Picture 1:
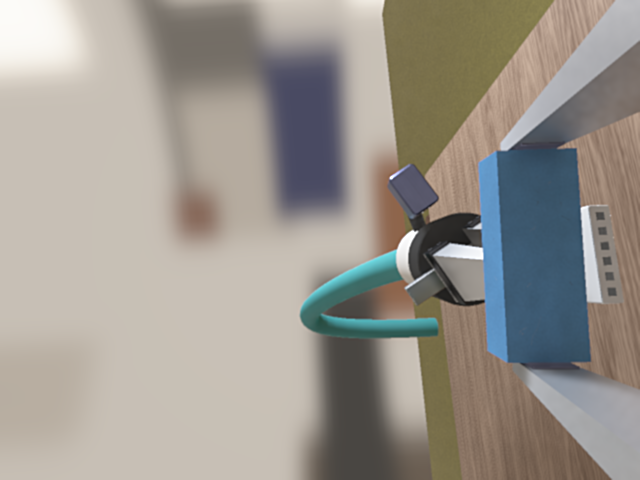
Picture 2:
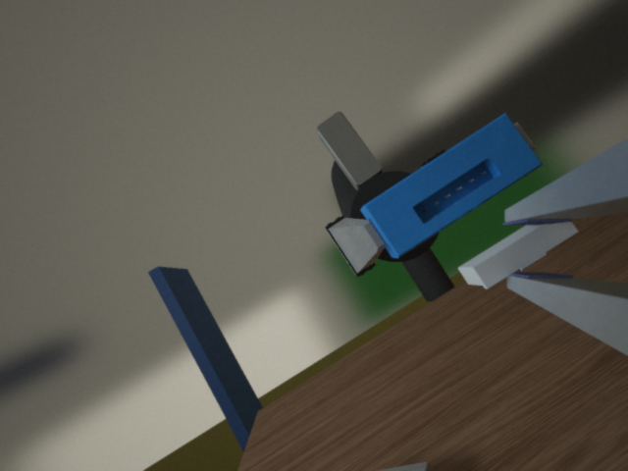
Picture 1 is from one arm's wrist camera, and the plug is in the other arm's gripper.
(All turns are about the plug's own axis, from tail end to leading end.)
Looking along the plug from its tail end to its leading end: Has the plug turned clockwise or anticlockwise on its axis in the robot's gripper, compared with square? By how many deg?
anticlockwise, 31 degrees
